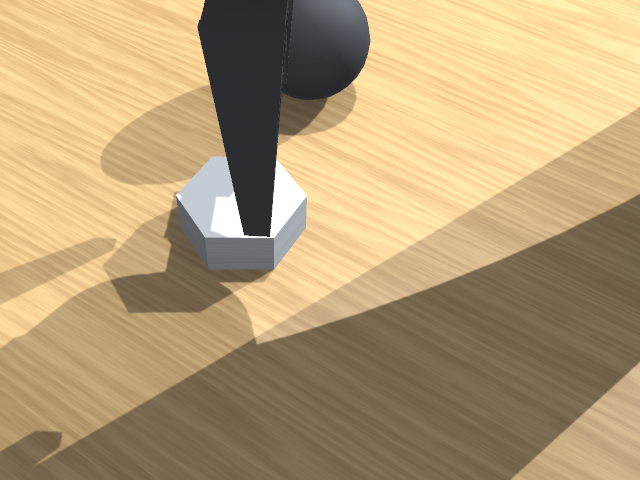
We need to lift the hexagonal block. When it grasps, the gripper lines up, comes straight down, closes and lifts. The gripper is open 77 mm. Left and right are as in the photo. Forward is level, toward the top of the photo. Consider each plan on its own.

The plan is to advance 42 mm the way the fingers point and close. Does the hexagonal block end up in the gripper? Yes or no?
Yes

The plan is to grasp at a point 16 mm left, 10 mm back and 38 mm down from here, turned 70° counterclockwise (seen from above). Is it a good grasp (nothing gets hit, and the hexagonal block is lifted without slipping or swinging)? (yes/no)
yes

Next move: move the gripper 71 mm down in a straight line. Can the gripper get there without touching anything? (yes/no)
no
